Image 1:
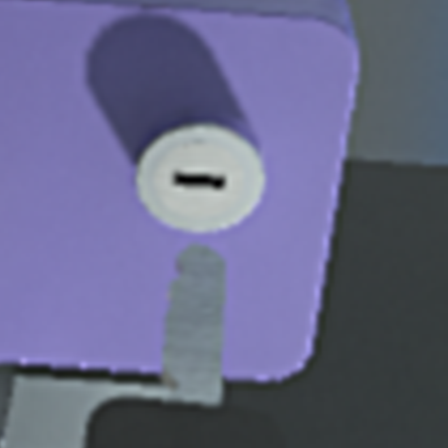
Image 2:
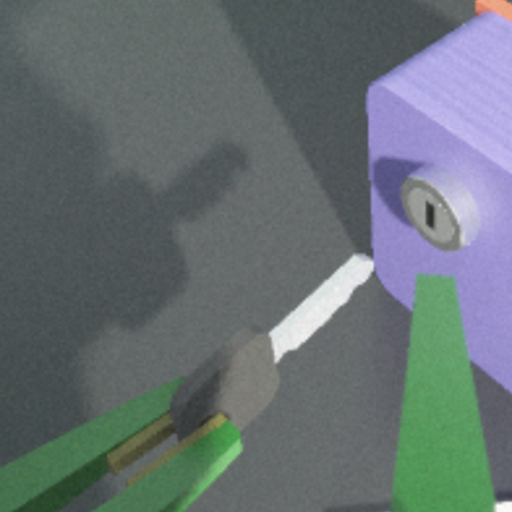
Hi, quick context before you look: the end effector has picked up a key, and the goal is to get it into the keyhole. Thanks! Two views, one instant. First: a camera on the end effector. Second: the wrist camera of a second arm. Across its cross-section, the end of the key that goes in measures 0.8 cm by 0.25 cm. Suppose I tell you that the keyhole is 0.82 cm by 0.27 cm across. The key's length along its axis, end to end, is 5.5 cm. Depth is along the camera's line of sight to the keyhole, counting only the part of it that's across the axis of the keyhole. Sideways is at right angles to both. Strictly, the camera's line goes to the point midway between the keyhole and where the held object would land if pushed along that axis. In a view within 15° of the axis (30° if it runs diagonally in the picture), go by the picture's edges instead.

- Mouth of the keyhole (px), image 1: (199, 180)
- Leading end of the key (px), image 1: (198, 250)
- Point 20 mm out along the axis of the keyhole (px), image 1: (199, 255)
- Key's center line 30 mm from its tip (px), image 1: (187, 407)
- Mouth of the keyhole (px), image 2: (430, 215)
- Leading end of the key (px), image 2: (369, 261)
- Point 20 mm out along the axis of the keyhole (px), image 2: (365, 264)
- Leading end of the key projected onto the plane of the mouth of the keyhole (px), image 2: (430, 215)
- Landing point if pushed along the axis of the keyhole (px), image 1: (198, 180)

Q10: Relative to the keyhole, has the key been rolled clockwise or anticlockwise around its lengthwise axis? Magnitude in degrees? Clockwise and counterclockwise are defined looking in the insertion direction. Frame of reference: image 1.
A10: Clockwise, 0.3 degrees

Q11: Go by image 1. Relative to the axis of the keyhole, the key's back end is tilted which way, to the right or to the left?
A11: Left

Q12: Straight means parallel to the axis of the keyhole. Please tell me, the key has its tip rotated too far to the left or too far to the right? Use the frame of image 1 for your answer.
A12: Too far to the right.

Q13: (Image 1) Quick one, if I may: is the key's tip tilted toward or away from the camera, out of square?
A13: Toward
